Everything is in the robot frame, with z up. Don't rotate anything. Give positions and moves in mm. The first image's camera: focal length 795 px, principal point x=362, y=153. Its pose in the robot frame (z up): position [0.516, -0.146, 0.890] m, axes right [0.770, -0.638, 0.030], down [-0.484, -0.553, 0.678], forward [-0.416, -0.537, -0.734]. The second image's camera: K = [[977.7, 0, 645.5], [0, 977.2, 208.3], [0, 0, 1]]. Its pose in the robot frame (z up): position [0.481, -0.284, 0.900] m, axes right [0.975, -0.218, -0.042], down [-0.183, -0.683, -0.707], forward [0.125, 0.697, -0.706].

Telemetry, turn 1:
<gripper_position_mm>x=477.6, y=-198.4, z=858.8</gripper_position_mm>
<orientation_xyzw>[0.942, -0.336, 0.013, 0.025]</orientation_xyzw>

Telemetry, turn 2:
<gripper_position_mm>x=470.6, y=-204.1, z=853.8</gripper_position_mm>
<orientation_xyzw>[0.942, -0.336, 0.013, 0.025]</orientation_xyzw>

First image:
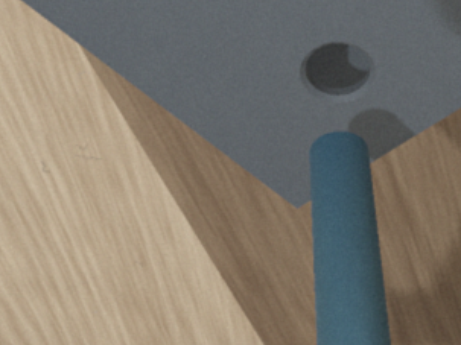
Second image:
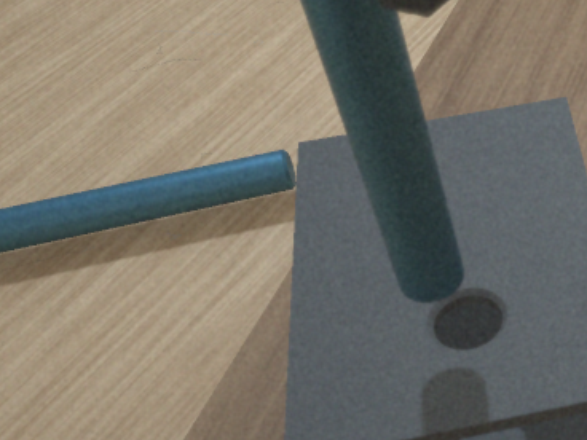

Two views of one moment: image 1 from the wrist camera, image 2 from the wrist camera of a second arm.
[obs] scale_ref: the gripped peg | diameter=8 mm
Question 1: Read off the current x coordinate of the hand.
470.6 mm
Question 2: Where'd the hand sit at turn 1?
x=477.6, y=-198.4, z=858.8
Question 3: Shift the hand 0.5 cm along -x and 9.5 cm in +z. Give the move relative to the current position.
x=-5.0, y=0.0, z=95.0
